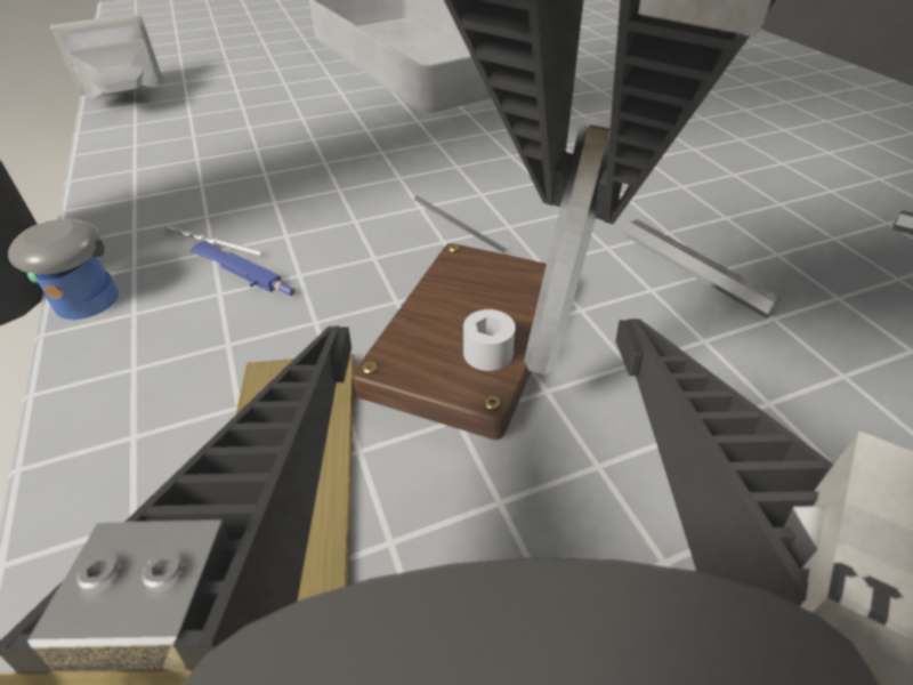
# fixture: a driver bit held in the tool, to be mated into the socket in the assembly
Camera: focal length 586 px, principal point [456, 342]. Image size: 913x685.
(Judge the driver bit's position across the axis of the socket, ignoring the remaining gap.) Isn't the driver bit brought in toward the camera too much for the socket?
Yes

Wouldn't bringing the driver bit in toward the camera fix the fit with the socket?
No

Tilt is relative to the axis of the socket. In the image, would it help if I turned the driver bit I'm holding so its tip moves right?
Yes

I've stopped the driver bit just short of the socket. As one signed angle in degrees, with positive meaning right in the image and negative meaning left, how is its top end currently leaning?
6°

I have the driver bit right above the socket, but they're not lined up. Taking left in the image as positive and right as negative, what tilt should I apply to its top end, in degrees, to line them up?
6°

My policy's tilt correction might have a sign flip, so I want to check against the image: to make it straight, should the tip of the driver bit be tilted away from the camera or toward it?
The tip should be tilted away from the camera.

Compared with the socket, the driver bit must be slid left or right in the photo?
Left

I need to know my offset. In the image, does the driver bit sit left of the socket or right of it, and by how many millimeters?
Right of it, 17.3 mm

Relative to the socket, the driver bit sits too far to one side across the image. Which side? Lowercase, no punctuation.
right
